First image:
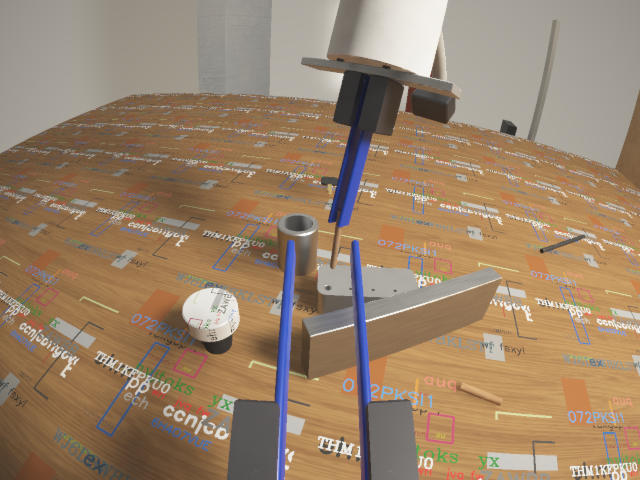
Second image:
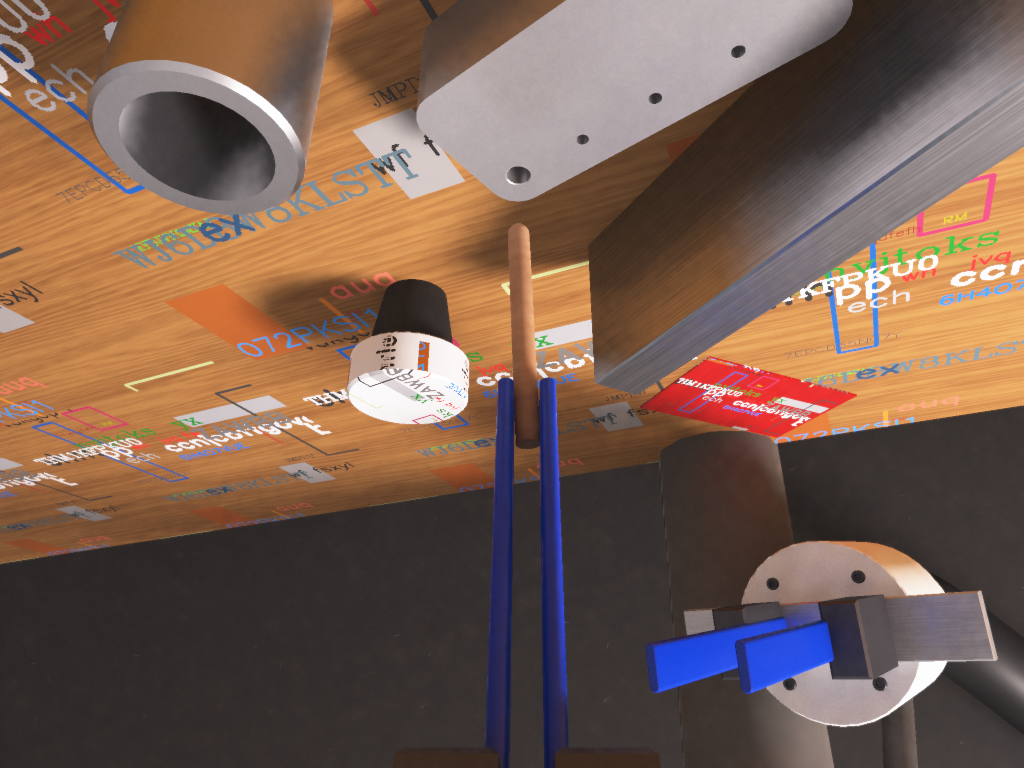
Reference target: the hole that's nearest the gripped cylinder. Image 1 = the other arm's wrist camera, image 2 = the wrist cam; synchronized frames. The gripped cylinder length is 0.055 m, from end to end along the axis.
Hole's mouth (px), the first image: (327, 287)
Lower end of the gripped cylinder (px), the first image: (332, 268)
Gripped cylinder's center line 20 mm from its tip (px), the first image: (335, 248)
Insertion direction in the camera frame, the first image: [-0.06, 0.81, 0.58]
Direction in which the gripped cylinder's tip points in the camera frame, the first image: [-0.10, 0.79, 0.60]
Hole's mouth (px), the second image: (518, 175)
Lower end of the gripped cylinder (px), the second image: (518, 226)
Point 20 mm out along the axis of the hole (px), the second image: (517, 240)
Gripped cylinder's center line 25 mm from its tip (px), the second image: (522, 316)
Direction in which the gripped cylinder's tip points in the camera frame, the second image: [-0.04, -0.89, 0.46]
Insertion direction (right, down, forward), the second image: [0.00, -0.89, 0.46]
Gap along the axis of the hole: 19.1 mm
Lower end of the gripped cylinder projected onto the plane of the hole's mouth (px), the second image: (518, 164)
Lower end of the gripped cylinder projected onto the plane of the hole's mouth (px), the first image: (330, 285)
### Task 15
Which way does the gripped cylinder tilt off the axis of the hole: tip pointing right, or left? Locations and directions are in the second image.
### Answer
Left
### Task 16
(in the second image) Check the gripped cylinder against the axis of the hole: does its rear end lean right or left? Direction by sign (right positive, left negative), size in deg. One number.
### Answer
+2
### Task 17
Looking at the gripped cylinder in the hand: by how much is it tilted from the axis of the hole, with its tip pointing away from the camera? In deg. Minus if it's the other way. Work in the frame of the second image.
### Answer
0
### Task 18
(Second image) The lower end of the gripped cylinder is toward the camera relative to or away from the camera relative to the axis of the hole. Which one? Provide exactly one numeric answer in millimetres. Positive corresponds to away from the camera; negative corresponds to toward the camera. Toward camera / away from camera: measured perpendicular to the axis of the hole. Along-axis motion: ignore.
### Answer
-3.8
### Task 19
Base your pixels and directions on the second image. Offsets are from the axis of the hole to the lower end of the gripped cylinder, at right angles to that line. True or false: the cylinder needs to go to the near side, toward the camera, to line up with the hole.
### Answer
False
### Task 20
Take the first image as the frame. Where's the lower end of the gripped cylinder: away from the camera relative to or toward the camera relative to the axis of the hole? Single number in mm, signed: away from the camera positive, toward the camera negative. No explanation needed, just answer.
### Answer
+3.1
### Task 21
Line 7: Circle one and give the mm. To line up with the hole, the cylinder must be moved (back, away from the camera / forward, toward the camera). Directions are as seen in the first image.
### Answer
Forward, toward the camera, 3.1 mm
